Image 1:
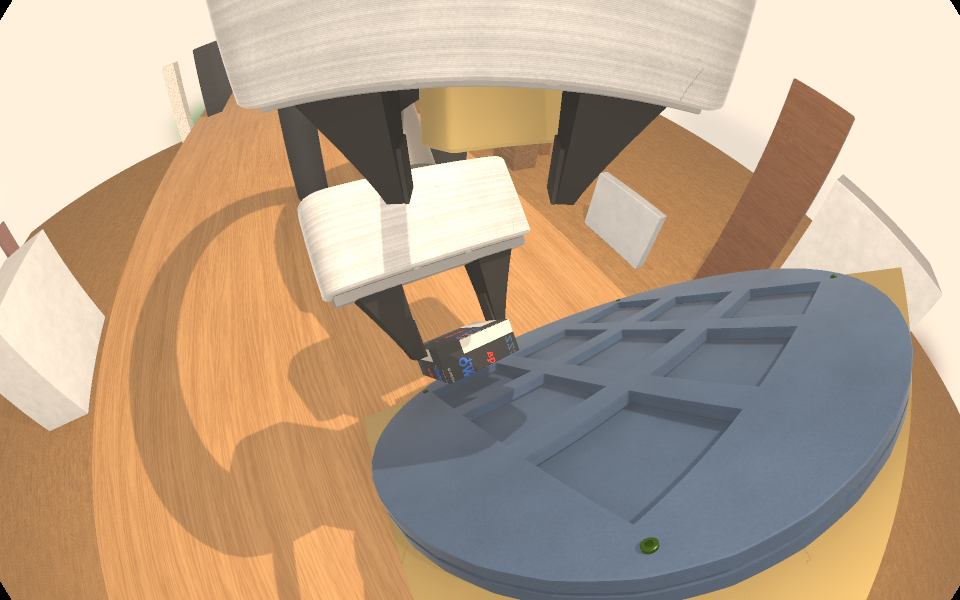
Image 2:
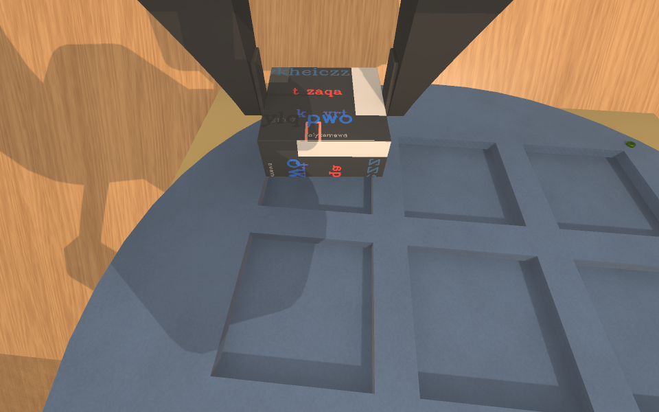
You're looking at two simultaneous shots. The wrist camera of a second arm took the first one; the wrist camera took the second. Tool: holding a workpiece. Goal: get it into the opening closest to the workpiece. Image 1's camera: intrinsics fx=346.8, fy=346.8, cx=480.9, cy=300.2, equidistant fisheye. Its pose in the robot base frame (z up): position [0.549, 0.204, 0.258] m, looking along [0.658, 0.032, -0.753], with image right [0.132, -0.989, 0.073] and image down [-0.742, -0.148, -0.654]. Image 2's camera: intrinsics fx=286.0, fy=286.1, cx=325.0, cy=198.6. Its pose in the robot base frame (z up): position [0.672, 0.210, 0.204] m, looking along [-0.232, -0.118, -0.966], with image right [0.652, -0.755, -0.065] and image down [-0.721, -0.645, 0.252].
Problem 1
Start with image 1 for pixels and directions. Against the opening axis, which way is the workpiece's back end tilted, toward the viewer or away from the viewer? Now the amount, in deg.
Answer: 0 degrees

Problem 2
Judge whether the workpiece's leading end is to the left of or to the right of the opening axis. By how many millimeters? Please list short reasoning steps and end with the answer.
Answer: Leading end at (468, 363), opening at (477, 382)
Gap along the axis ≈ 11.4 mm
Pushed straight in, it lands at (474, 380)
Its miss has a component of 2.0 px to the left
Scale that way ≈ 1.59 px/mm
Offset = 2.0 / 1.59 = 1.3 mm
Answer: Left, 1.3 mm

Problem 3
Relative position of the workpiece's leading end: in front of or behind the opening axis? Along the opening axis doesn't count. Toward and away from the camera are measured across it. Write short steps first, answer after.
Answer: Image 1: leading end at (468, 363), opening at (477, 382)
Image 2: leading end at (324, 137), opening at (320, 166)
Let g be the gap along the axis, d the offset away from image 1's camera, and s the offset to the right in image 1
s ≈ -1.3 mm
In image 1 it looks 13.3 mm out along the axis: 0.96 g + 0.28 d = 13.3
In image 2 it looks 13.6 mm out along the axis: 0.67 g + 0.69 d - 0.29 s = 13.6
Solving: g = 11.5 mm, d = 8.0 mm
Answer: Behind

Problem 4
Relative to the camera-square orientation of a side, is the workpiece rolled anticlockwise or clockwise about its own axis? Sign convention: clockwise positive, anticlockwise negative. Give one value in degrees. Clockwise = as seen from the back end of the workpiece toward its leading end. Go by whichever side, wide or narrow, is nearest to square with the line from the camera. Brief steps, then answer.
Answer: Across its leading end, its midline runs from (435, 379) to (499, 349)
Square to the camera, that would run from (432, 376) to (504, 350)
So it's rolled about 21° anticlockwise
Answer: -21

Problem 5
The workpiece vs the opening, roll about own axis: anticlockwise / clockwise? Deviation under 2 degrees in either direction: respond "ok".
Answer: Anticlockwise
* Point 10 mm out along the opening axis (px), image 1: (472, 367)
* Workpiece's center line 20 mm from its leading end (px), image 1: (457, 334)
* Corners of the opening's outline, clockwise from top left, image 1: (431, 391), (495, 362), (531, 370), (453, 408)
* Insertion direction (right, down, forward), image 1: [0.33, 0.94, 0.06]
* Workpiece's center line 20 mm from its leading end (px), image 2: (324, 100)
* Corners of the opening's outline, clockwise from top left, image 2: (278, 128), (372, 134), (373, 214), (257, 205)
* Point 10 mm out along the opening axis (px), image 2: (320, 151)
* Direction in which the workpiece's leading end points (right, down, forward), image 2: [-0.01, 0.58, 0.81]
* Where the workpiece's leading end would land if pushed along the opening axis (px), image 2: (324, 154)

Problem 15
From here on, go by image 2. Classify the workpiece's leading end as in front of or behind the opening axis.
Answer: Behind

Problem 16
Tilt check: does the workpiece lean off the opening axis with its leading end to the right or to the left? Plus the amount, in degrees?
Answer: 0 degrees
